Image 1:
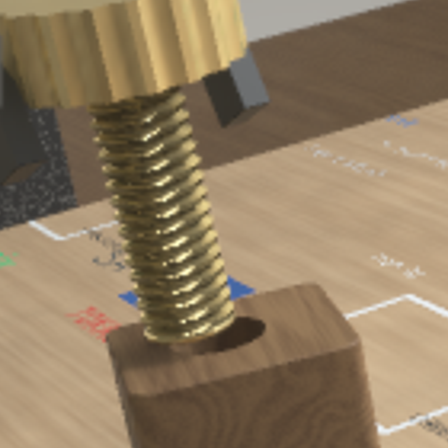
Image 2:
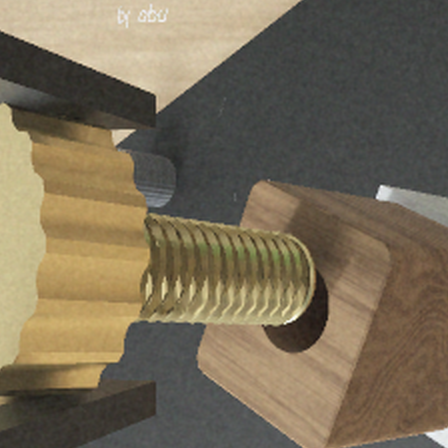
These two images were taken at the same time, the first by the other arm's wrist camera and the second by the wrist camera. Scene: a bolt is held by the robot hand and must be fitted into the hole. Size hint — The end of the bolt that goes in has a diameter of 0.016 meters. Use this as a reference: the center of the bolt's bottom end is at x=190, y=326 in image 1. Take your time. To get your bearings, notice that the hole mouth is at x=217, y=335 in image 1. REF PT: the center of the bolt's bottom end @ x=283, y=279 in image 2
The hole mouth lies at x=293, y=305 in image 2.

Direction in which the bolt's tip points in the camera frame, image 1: [0.16, 0.89, 0.43]
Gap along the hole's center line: 3 mm
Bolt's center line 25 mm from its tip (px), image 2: x=168, y=269
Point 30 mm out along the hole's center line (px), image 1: x=181, y=164
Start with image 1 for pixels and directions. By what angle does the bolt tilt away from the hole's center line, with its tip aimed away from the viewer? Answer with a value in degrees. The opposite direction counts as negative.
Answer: +1
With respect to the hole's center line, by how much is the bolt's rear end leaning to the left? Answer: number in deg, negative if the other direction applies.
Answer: +1
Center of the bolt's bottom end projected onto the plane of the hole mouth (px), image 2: x=295, y=280
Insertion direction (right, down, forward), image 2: [0.61, 0.06, 0.79]
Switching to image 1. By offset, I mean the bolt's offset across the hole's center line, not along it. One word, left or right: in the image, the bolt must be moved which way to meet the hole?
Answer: right
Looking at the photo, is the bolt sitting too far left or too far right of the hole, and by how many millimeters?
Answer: Too far left, 4 mm
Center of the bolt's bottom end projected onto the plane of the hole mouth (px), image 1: x=194, y=343
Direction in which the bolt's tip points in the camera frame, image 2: [0.61, 0.08, 0.79]
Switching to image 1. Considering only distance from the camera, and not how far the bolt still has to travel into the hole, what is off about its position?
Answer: It is too close to the camera
